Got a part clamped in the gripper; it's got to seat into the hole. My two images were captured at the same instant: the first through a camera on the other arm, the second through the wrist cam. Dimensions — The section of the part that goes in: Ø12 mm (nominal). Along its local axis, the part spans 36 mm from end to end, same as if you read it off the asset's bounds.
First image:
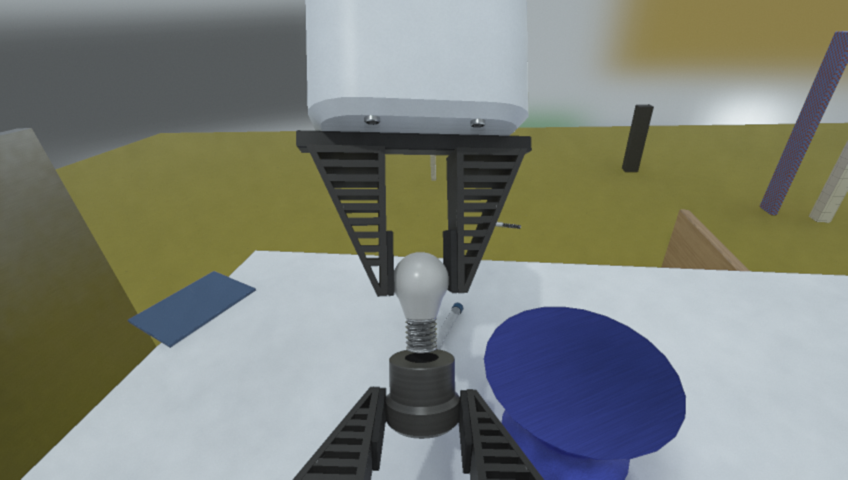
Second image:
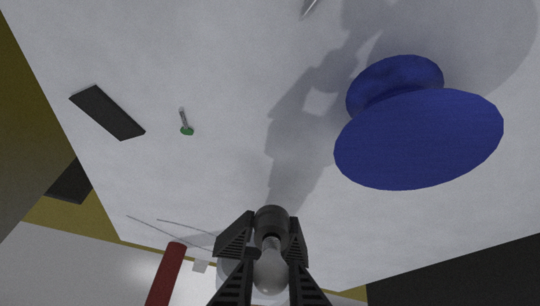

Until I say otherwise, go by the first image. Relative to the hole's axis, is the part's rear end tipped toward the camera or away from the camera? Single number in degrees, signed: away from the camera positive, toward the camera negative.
0
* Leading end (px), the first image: (421,348)
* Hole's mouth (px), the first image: (421,357)
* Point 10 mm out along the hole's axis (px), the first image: (421,330)
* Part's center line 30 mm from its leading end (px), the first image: (420,267)
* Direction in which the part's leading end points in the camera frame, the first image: [0.02, 1.00, 0.01]
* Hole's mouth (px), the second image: (271,239)
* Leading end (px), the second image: (271,243)
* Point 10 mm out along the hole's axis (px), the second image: (271,250)
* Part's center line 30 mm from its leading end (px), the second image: (270,281)
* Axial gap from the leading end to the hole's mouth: 3.3 mm
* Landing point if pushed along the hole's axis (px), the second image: (271,239)
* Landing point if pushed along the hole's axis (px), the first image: (421,357)
